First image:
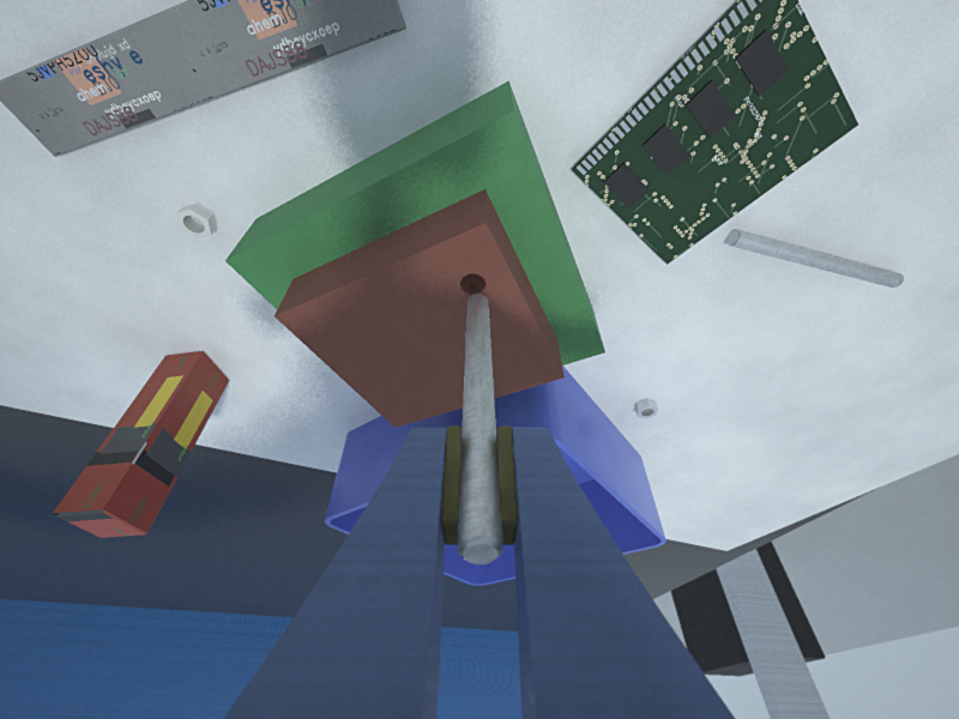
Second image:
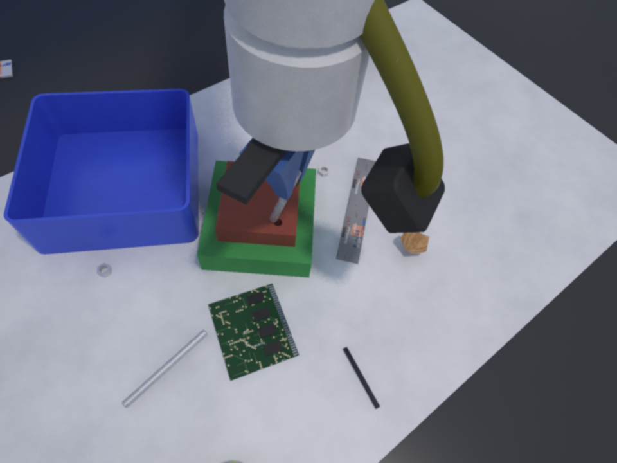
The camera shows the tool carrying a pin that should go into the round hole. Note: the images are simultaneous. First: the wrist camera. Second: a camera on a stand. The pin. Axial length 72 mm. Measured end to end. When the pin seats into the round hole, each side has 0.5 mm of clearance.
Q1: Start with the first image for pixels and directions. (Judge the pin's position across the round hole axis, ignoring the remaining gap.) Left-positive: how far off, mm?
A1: -1.4 mm
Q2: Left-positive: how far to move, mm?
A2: 1.4 mm
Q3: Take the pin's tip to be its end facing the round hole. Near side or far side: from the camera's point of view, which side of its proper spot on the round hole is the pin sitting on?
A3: Far side
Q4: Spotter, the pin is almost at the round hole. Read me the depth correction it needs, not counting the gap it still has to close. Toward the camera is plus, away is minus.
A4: +3.4 mm
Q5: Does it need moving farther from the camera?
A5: No.
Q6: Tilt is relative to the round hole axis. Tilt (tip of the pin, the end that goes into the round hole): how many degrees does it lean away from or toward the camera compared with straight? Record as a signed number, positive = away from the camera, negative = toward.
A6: 14°
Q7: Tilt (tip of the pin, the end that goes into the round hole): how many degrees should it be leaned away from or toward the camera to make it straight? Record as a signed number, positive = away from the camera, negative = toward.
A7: -14°
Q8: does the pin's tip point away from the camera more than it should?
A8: yes
